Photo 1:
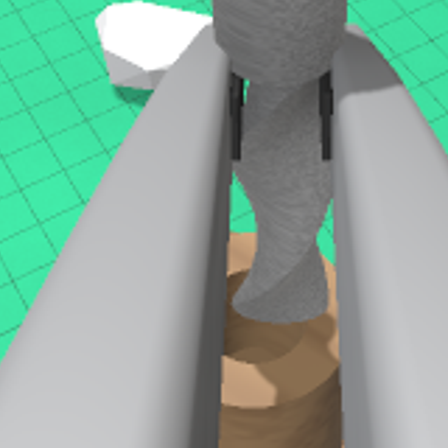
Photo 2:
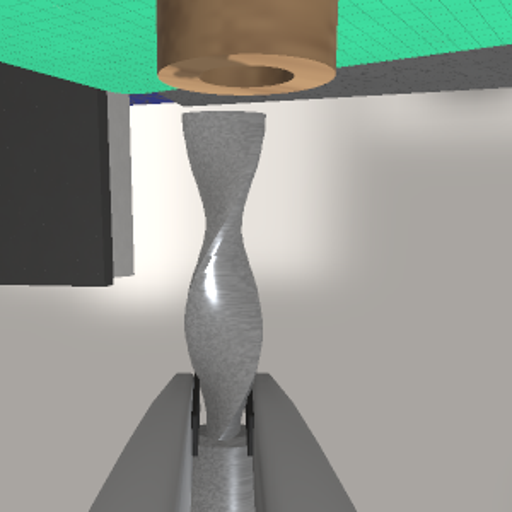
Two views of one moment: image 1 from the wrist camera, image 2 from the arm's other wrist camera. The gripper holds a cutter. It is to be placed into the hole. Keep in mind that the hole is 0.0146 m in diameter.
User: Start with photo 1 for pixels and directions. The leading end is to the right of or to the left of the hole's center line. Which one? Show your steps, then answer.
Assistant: Leading end at (280, 303), hole at (254, 314)
Gap along the axis ≈ 5.5 mm
Pushed straight in, it lands at (280, 324)
Its miss has a component of 25.1 px to the right
Scale that way ≈ 7.38 px/mm
Offset = 25.1 / 7.38 = 3.4 mm
=> right

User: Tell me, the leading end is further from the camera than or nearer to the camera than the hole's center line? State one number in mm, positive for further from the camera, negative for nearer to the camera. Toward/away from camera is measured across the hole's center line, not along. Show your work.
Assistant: Photo 1: leading end at (280, 303), hole at (254, 314)
Photo 2: leading end at (223, 114), hole at (246, 77)
Let g be the gap along the axis, d the offset away from photo 1's camera, and s the offset to the right in photo 1
s ≈ 3.4 mm
In photo 1 it looks 1.3 mm out along the axis: 0.5 g + 0.87 d - 0.02 s = 1.3
In photo 2 it looks 5.1 mm out along the axis: 0.98 g + 0.21 d = 5.1
Solving: g = 5.6 mm, d = -1.6 mm
=> -1.6

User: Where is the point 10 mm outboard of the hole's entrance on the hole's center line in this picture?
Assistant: (253, 275)

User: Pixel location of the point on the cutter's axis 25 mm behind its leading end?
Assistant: (280, 192)

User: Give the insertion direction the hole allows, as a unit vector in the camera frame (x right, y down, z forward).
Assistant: [0.00, 0.66, 0.75]

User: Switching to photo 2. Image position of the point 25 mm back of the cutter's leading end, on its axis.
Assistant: (223, 281)

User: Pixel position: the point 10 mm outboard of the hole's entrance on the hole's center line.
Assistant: (245, 146)

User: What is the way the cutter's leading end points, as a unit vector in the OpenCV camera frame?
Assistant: [0.00, -0.97, -0.23]

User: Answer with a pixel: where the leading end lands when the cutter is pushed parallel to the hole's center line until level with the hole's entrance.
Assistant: (223, 74)
